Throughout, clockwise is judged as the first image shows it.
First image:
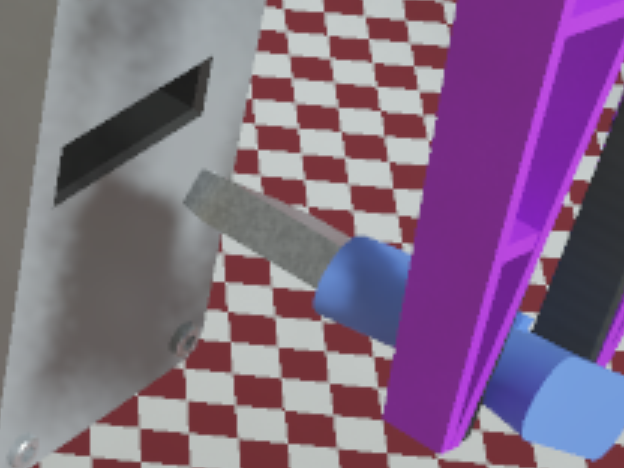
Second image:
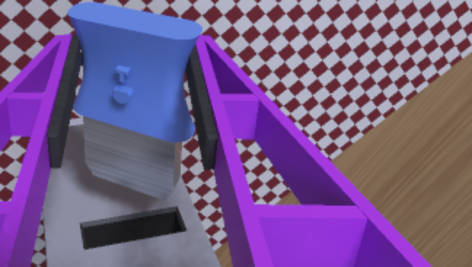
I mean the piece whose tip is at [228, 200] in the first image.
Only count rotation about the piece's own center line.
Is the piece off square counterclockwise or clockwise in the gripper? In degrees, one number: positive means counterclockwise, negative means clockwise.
-24.6
